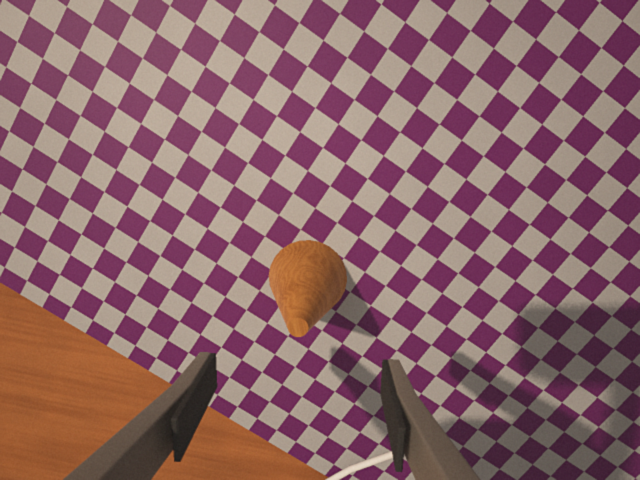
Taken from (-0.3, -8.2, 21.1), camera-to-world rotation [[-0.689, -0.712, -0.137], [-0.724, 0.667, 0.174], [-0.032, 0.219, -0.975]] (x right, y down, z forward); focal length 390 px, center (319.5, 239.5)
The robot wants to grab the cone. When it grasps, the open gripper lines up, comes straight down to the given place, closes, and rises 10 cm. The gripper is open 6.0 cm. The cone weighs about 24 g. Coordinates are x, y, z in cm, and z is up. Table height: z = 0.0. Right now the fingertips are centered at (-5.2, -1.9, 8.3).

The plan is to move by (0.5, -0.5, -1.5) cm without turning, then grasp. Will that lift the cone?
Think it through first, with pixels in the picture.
Open fingertips: (227, 334) and (378, 339)
Their height above the table: 6.8 cm
Way in: clear.
Between the pads: nothing. They close 0.5 cm short of it.
Answer: No.

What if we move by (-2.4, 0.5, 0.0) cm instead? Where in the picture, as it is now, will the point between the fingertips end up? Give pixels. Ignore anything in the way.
(333, 422)

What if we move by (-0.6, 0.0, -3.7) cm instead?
(314, 338)

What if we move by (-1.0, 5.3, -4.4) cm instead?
(244, 401)

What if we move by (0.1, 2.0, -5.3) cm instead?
(277, 339)

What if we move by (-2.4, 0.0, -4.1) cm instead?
(341, 359)

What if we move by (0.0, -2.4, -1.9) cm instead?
(344, 311)

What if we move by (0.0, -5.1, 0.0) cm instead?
(404, 282)
